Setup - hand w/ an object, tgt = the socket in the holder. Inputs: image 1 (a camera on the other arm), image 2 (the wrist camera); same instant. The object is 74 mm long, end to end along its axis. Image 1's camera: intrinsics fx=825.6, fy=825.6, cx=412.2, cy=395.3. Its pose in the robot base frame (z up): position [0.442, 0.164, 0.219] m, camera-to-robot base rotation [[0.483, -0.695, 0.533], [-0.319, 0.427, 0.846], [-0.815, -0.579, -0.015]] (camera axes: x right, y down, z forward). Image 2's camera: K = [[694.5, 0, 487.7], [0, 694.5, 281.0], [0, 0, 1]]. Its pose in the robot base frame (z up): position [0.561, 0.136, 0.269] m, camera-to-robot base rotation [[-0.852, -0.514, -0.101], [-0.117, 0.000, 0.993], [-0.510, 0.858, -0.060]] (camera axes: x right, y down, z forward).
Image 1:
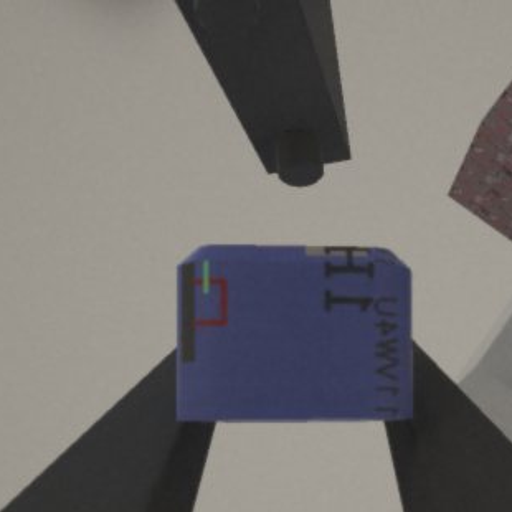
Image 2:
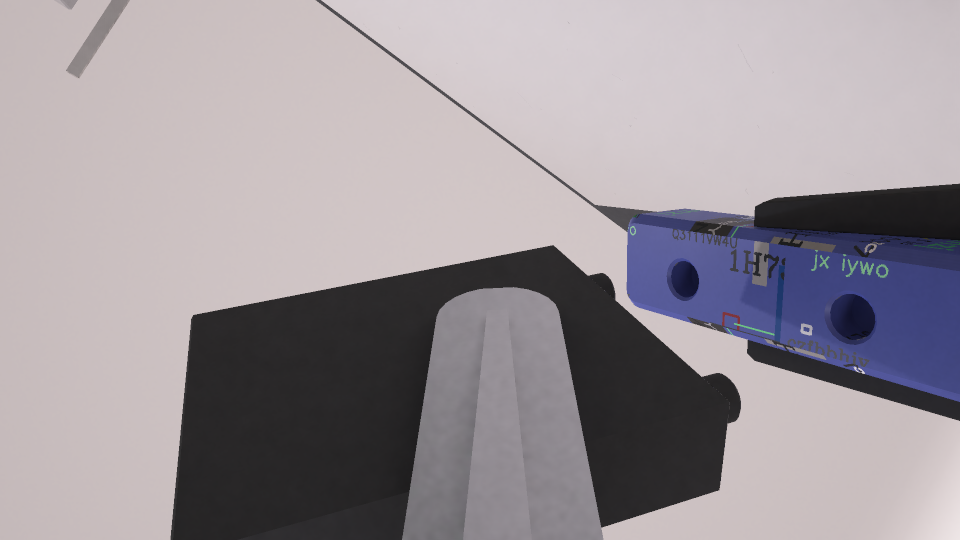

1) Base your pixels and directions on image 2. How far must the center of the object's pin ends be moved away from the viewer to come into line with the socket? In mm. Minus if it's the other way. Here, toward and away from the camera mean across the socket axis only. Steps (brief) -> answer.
Image 2: leading end at [659, 336], socket at [756, 296]
Image 1: leading end at [270, 110], socket at [290, 305]
Let g be the gap along the axis, d the offset away from image 2's camera, and s the offset downward in image 2
s ≈ 3.0 mm
In image 2 it looks 16.4 mm out along the axis: 0.64 g + 0.77 d - 0.01 s = 16.4
In image 1 it looks 26.6 mm out along the axis: 0.99 g - 0.13 d + 0.05 s = 26.6
Solving: g = 26.6 mm, d = -0.8 mm
=> 0.8

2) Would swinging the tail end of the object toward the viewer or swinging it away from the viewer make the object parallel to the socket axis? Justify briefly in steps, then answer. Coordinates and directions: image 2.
If it were straight, the object would be seen about 47° from end-on
It's seen about 62° from end-on
Its tail end leans 62 - 47 = 15° away from the viewer, so its leading end points toward the viewer
=> Toward

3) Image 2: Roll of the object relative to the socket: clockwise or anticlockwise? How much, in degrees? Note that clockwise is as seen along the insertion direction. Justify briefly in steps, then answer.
Across its leading end, its midline runs from [658, 354] to [660, 318]
Matched to the socket, that would run from [660, 356] to [658, 316]
So it's rolled about 12° clockwise
=> Clockwise, 12°
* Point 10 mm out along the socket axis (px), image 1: [290, 234]
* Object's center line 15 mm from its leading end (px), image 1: [260, 17]
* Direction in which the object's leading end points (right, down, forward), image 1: [0.14, 0.96, -0.25]
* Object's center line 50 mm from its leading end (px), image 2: [365, 408]
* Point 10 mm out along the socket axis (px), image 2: [719, 304]
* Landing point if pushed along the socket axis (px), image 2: [763, 311]
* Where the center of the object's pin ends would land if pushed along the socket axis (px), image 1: [271, 303]

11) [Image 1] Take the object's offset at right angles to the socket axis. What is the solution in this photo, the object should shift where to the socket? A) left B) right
B

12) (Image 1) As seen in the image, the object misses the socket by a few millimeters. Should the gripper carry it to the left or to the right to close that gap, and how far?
To the right, 2.6 mm
